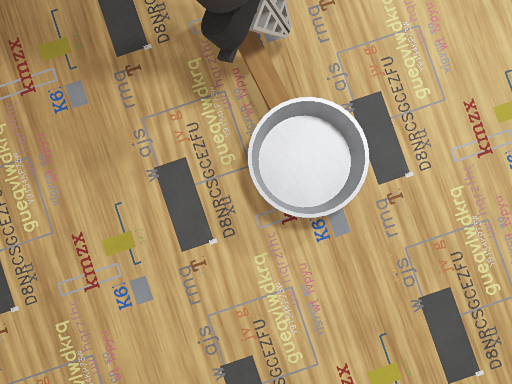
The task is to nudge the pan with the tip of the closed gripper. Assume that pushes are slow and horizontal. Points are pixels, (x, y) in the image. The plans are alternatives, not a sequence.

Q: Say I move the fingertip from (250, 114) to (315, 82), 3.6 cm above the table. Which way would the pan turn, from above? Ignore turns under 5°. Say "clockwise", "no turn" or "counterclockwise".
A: clockwise

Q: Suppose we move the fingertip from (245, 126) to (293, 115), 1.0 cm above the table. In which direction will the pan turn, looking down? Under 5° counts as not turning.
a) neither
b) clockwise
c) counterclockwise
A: b

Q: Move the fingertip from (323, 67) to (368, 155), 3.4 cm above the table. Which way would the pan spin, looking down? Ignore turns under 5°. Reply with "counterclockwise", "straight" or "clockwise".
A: clockwise
